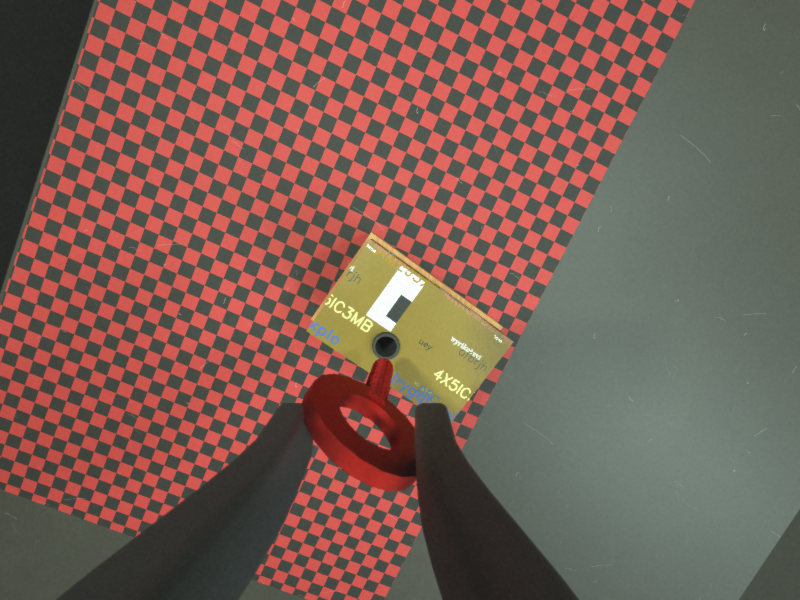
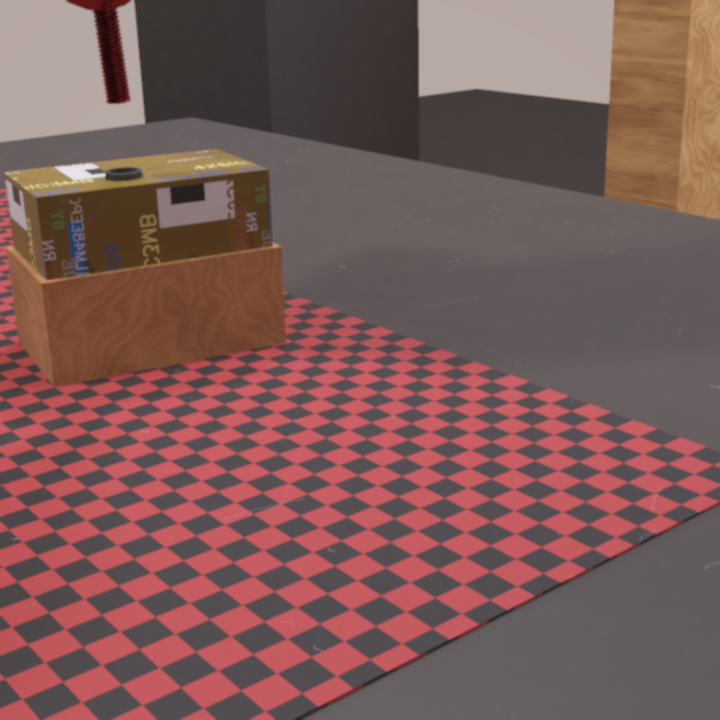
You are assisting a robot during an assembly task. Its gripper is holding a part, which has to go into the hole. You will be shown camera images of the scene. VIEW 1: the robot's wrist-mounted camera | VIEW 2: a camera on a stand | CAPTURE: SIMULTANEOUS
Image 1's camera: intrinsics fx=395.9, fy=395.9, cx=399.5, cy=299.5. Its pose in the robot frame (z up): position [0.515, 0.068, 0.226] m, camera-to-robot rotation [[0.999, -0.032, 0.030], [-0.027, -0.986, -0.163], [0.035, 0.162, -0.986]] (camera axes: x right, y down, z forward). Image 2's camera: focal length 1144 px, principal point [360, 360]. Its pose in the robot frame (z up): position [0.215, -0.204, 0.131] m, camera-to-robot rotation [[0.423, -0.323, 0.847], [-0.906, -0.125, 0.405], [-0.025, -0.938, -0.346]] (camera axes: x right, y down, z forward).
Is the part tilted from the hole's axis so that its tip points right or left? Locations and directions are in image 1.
right

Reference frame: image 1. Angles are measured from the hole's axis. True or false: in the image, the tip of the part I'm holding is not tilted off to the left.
True

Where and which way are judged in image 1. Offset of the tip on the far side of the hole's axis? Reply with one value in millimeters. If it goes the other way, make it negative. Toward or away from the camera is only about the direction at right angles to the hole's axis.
+1.7

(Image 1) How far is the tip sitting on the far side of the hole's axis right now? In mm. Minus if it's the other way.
+1.7

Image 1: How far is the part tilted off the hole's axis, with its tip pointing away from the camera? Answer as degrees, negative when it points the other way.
0

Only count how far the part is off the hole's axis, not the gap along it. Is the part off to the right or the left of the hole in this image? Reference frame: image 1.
The left

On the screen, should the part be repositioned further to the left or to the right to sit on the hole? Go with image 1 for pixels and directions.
It should be repositioned further to the right.
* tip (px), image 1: [382, 367]
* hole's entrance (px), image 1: [386, 346]
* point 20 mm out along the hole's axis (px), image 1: [386, 361]
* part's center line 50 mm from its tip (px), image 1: [363, 435]
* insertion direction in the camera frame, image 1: [-0.03, -0.16, 0.99]
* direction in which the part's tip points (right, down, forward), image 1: [0.05, -0.17, 0.98]
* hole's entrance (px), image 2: [123, 170]
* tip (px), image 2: [118, 101]
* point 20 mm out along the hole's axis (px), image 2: [117, 107]
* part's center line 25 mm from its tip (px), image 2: [106, 19]
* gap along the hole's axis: 22.0 mm
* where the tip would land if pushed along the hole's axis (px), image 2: [125, 171]
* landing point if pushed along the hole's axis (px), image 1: [383, 350]
